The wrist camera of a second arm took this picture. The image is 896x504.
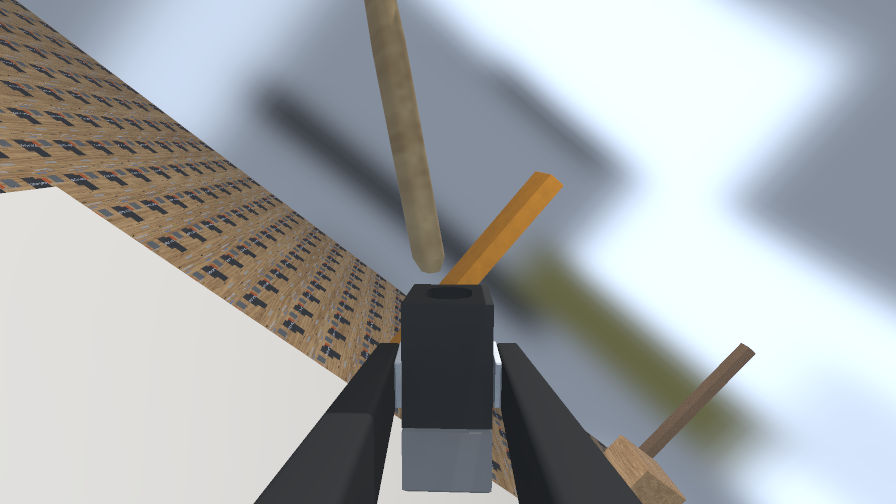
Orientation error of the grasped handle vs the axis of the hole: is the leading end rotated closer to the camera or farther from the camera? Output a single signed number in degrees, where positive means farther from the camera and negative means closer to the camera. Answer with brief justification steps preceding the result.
If it were straight, the grasped handle would be seen about 82° from end-on
It's seen about 78° from end-on
Its back end leans 82 - 78 = 4° closer to the camera, so its leading end points farther from the camera
Answer: 4

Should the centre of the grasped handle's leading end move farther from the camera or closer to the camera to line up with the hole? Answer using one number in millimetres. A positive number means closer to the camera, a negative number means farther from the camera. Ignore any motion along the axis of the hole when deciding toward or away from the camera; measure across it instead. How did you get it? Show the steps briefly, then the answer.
Leading end at (430, 270), hole at (449, 292)
Gap along the axis ≈ 8.6 mm
Pushed straight in, it lands at (430, 300)
Its miss has a component of 8.0 px closer to the camera
Scale that way ≈ 0.64 px/mm
Offset = 8.0 / 0.64 = 12.5 mm
Answer: -12.5

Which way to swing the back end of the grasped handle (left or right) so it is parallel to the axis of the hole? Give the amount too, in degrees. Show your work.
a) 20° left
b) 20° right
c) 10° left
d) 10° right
Leading end at (430, 270)
50 mm back along its center line: (396, 86)
If it were straight, that would be at (430, 87)
The difference has a component of 33.7 px left
At about 3.76 px/mm, that's 33.7 / 3.76 = 9.0 mm
Its back end leans asin(9.0 / 50) = 10° that way, so its leading end points right
Answer: d

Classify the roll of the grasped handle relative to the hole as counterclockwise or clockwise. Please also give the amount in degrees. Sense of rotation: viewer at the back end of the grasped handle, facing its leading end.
counterclockwise, 29°

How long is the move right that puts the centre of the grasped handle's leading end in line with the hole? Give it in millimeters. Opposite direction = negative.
5.4

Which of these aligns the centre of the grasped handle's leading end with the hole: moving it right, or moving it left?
right
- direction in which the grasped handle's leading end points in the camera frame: [0.18, 0.97, 0.17]
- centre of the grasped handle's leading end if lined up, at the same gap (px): (449, 265)
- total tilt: 11°
